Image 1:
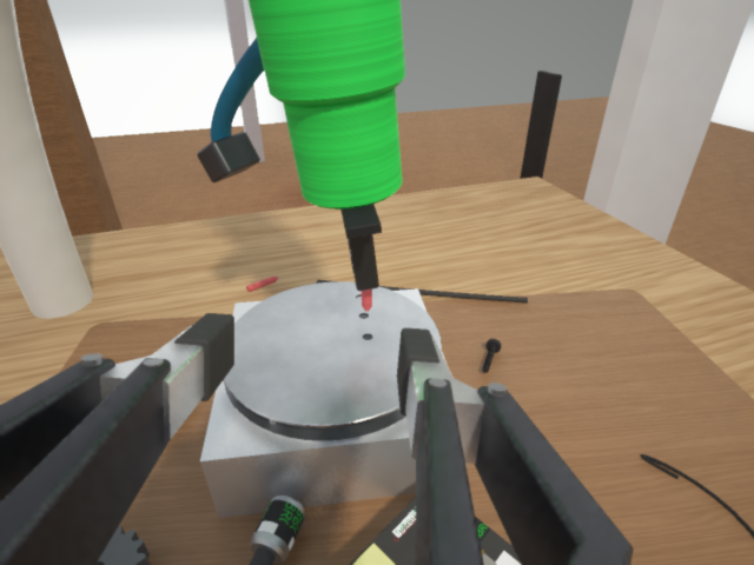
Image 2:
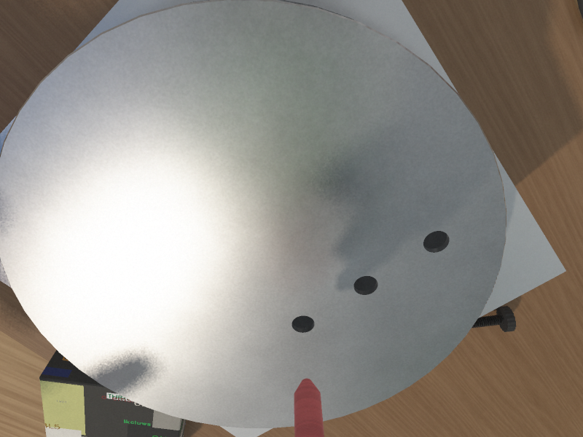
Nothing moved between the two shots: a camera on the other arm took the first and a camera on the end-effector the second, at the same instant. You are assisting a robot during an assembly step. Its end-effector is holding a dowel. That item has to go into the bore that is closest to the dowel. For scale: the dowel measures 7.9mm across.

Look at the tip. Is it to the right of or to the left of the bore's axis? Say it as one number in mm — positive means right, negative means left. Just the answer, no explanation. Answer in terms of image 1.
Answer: -0.1

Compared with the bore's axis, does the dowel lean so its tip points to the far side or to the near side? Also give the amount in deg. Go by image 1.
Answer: 0°
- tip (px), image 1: (367, 310)
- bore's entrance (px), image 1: (367, 336)
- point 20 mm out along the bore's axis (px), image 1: (367, 315)
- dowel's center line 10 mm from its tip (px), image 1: (366, 298)
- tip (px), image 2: (306, 381)
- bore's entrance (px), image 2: (303, 324)
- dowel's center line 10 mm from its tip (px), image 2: (308, 411)
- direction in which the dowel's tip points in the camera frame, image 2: [-0.01, -0.49, 0.87]
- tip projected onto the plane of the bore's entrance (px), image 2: (303, 324)
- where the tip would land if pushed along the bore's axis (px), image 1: (367, 336)
